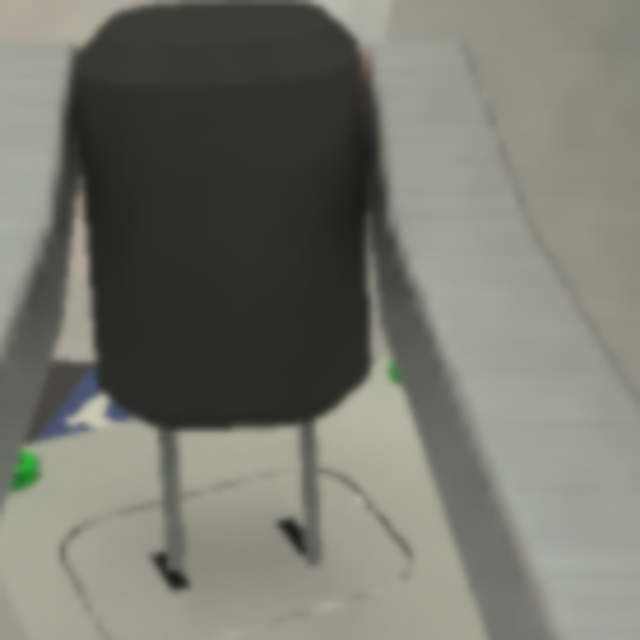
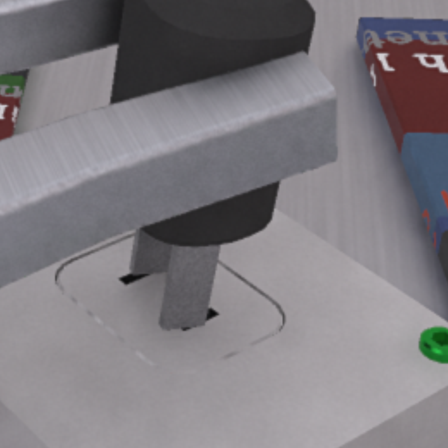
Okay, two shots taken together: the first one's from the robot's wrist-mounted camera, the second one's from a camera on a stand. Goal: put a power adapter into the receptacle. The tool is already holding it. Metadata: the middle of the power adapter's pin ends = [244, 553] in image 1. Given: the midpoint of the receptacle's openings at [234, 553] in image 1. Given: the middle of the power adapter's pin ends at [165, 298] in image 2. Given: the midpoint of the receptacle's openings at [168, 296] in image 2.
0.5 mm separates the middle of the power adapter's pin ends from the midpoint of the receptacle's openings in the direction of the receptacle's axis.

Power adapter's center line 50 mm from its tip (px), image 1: [215, 32]
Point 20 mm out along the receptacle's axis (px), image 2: [178, 179]
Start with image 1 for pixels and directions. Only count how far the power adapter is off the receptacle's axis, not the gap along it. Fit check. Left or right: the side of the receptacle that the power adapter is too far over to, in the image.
Right
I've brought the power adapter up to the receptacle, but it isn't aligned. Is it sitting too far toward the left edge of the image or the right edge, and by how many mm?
The right edge, 1.0 mm
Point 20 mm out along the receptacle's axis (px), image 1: [219, 361]
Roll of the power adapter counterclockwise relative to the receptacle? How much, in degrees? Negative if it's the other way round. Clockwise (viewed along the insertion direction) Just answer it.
-20.7
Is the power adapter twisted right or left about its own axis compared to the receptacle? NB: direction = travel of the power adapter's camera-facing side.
Left
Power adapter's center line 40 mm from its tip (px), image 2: [210, 51]
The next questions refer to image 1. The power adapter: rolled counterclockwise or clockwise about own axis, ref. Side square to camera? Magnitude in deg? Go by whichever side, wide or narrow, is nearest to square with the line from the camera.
Clockwise, 1.4°
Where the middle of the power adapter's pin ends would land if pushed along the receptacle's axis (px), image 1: [245, 557]
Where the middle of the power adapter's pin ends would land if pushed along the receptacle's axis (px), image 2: [165, 301]
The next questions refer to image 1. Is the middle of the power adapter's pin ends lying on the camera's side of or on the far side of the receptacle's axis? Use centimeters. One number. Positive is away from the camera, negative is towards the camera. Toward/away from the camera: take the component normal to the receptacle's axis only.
-0.08
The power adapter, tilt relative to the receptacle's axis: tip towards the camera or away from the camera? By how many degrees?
Towards, 4.0°
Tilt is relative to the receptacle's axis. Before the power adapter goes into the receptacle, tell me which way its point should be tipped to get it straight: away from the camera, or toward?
Away
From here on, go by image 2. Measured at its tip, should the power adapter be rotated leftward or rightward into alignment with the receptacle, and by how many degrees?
Rightward, 4.1°
